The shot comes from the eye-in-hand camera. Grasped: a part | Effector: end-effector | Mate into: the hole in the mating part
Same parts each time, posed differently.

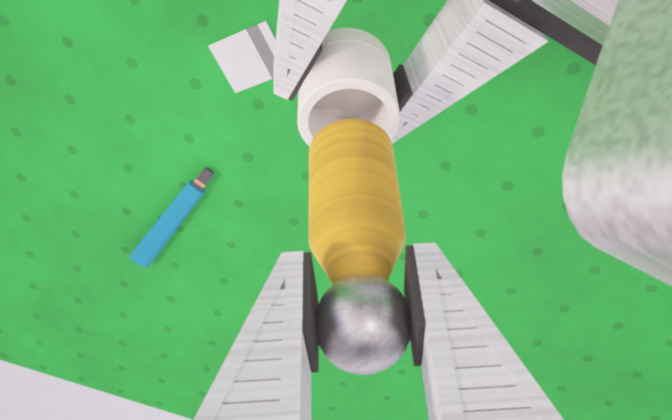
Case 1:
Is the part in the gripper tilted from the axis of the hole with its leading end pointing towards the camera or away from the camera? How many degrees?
0.0 degrees
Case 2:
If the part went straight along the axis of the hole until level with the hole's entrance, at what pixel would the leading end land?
(348, 122)
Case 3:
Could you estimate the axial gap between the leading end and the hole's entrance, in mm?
10.5 mm

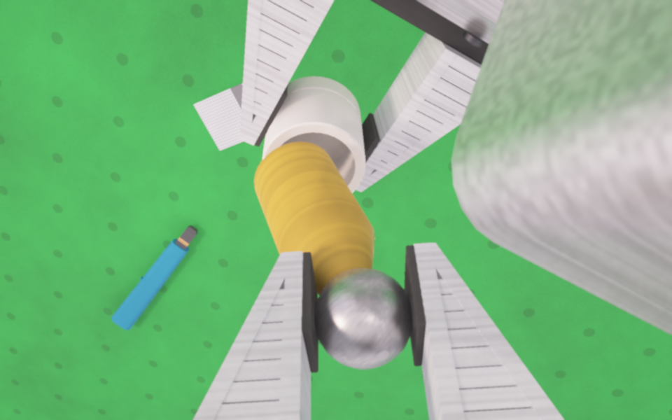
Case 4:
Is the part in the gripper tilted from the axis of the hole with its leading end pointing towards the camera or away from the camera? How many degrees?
away, 3.4 degrees
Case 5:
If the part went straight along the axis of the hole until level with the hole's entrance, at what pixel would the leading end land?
(294, 167)
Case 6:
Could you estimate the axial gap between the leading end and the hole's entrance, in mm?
3.6 mm

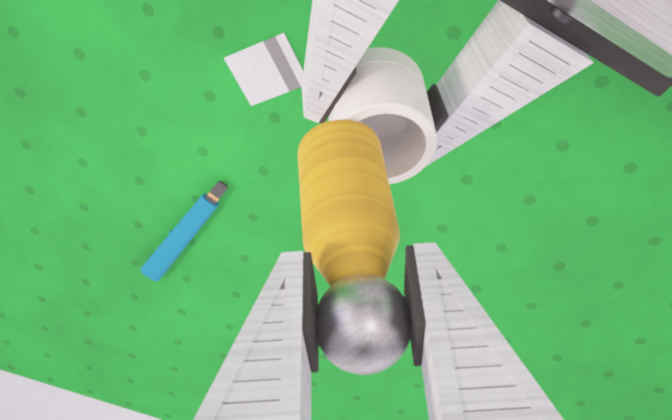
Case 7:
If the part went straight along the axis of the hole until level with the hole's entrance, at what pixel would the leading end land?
(339, 149)
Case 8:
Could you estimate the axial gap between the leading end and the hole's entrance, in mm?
0.7 mm

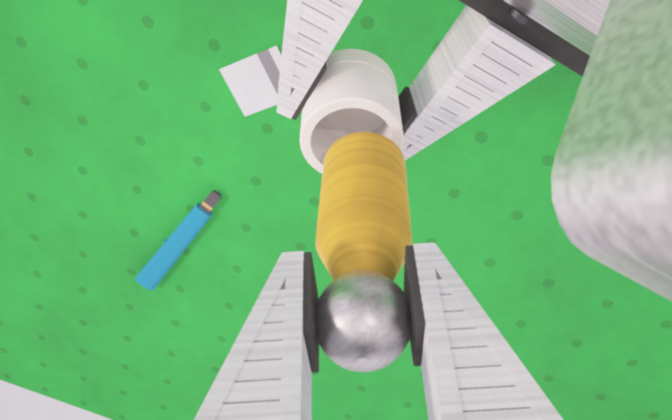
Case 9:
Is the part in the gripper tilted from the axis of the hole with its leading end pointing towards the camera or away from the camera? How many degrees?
away, 3.8 degrees
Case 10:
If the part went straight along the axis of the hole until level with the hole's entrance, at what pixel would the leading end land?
(363, 150)
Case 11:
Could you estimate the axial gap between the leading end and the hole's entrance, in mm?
5.8 mm

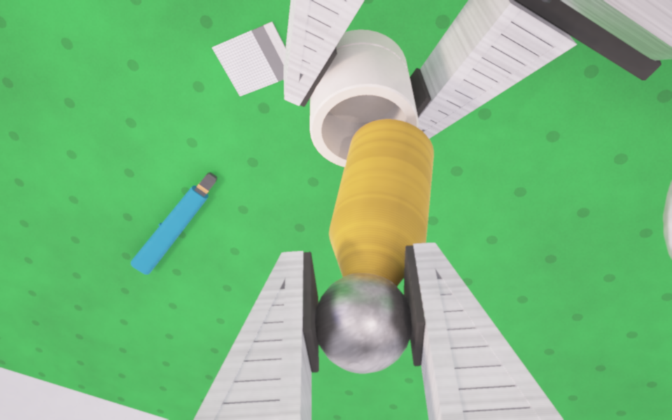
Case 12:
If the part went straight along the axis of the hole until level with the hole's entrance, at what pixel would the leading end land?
(390, 141)
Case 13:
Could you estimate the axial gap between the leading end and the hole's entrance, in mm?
3.4 mm

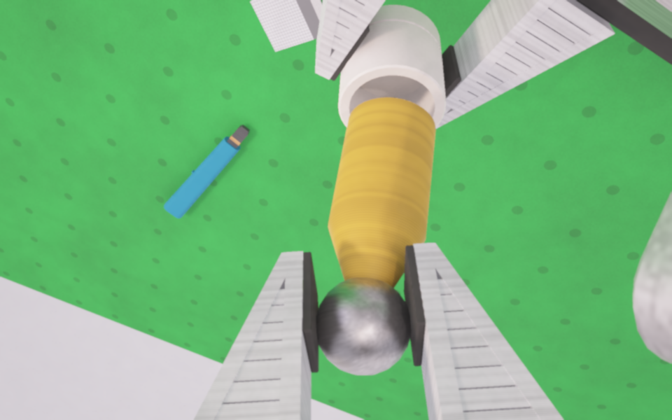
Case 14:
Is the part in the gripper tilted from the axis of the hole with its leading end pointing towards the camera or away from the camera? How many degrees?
towards, 6.5 degrees
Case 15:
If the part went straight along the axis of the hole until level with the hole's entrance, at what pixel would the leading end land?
(391, 100)
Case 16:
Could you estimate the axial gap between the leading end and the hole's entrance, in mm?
8.4 mm

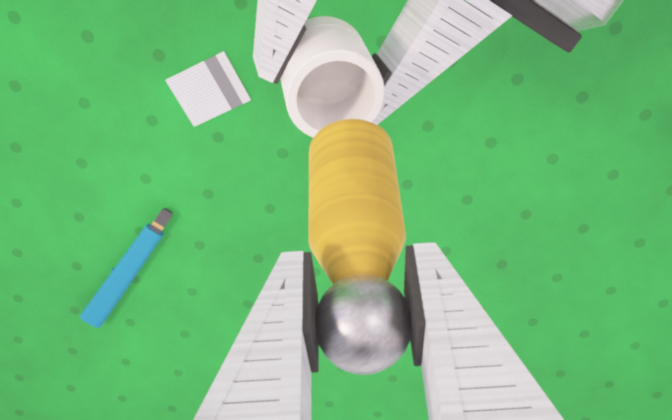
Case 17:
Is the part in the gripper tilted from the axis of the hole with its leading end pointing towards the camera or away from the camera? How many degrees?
towards, 5.6 degrees
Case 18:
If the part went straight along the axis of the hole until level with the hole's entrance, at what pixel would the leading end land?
(338, 114)
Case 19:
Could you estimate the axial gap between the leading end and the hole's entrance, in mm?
17.3 mm

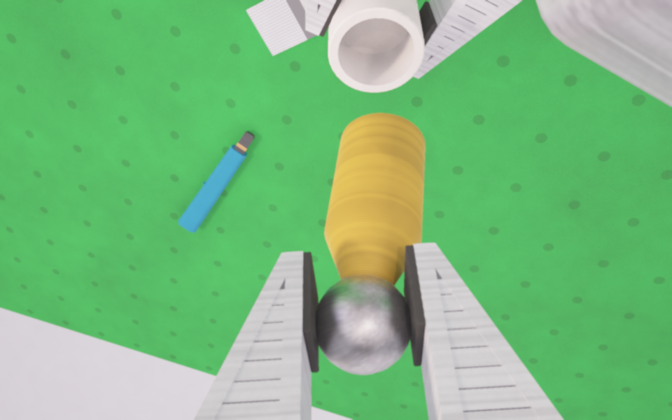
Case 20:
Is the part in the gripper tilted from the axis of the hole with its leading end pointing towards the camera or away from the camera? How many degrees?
towards, 1.6 degrees
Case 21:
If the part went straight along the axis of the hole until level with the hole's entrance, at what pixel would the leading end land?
(377, 68)
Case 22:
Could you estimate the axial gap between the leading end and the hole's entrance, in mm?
30.6 mm
